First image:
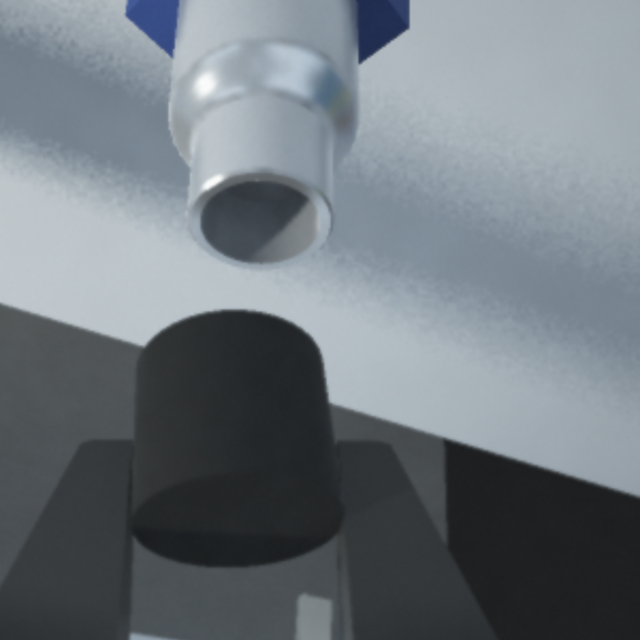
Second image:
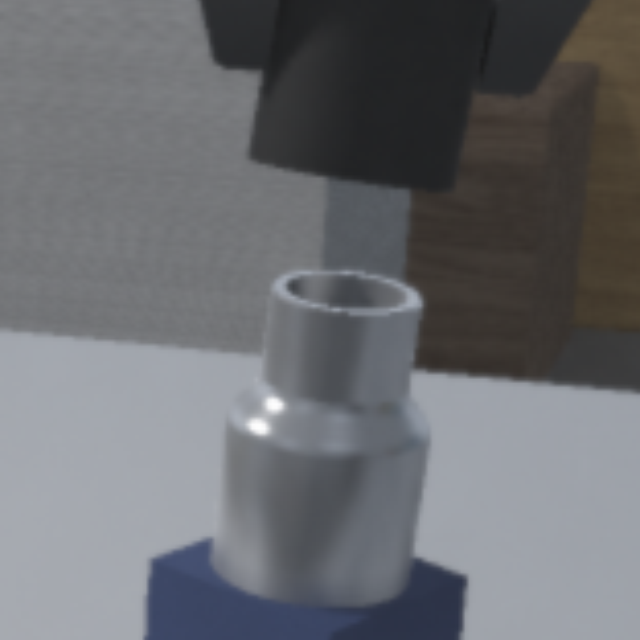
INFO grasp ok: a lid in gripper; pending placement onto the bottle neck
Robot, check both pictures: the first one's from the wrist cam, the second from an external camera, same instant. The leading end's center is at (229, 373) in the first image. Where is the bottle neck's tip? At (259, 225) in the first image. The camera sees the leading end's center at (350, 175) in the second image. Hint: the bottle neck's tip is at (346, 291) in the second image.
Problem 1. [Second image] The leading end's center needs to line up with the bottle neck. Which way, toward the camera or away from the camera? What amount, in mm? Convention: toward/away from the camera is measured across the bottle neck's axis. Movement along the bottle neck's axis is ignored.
10.5 mm away
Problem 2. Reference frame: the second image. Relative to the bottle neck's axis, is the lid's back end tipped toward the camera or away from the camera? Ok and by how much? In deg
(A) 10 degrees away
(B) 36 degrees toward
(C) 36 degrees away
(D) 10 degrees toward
A
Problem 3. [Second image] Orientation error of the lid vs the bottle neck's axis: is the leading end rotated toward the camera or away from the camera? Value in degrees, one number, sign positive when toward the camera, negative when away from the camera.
+10
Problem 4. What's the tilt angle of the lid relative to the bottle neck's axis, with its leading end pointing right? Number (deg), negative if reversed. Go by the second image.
-3
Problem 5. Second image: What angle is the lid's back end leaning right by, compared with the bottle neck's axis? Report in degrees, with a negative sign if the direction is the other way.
+3
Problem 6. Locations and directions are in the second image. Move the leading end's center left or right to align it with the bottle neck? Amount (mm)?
1.6 mm right
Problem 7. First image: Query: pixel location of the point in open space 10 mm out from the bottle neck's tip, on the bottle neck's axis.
(257, 284)
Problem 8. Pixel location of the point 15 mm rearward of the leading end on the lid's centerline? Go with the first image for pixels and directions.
(234, 461)
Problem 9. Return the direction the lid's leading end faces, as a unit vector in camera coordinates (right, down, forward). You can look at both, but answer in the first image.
[-0.05, -0.86, 0.51]
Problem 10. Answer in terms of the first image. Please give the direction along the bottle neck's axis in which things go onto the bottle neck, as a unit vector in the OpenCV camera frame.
[0.04, -0.93, 0.35]
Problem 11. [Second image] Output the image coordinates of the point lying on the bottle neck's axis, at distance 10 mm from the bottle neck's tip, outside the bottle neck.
(356, 219)
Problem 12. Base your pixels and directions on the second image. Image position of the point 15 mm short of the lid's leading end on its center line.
(372, 56)
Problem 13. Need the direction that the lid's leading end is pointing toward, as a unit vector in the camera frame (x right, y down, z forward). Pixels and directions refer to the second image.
[-0.15, 0.94, 0.32]
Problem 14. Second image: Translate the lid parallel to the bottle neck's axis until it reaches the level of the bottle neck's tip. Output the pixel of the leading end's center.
(331, 312)
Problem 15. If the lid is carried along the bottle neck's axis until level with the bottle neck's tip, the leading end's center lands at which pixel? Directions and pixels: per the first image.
(235, 269)
